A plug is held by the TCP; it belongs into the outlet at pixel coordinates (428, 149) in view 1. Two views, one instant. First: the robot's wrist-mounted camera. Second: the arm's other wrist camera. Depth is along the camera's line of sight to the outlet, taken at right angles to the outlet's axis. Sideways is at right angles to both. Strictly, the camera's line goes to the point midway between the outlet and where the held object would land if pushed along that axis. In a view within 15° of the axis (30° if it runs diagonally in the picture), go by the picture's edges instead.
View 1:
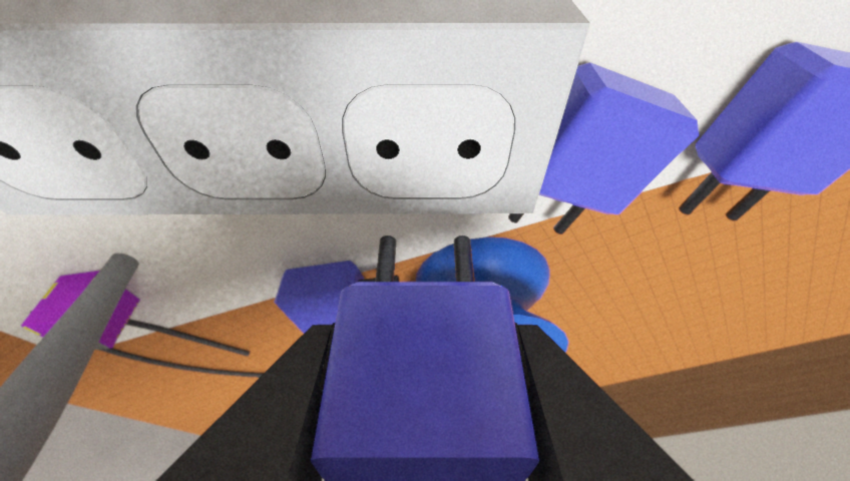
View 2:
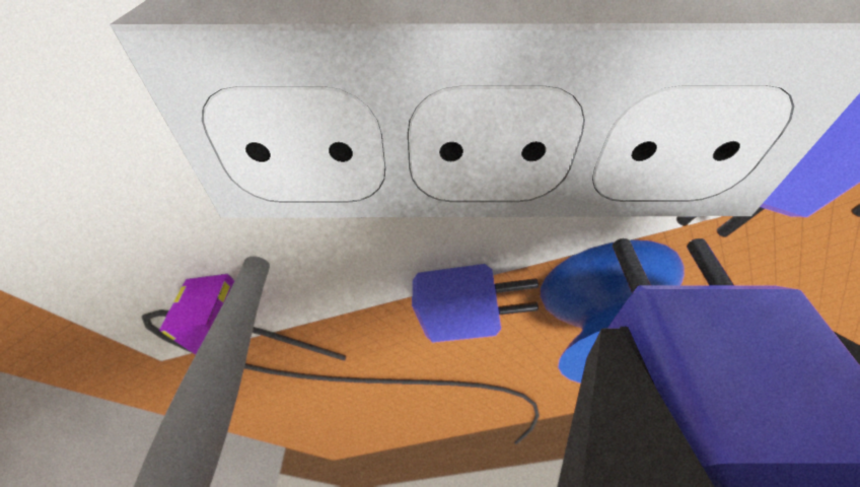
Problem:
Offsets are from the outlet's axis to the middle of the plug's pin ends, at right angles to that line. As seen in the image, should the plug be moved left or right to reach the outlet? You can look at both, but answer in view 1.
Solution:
Right

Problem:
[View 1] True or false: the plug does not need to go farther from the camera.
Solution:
True
